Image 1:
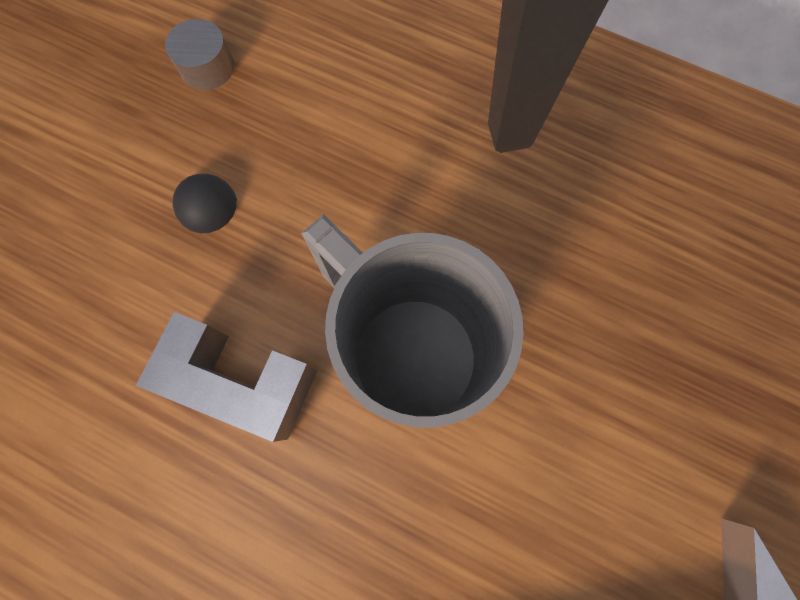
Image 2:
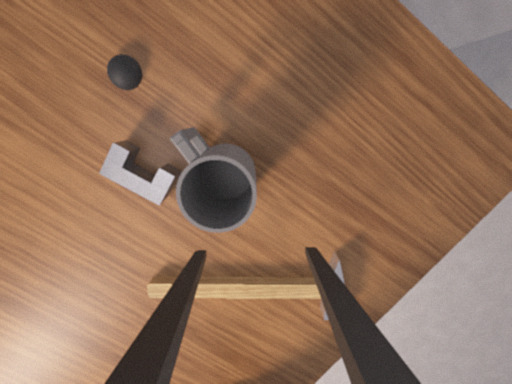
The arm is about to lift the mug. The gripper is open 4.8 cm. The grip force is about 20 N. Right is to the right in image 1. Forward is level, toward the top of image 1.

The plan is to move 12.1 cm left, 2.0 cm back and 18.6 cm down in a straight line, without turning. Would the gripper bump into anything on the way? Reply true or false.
true
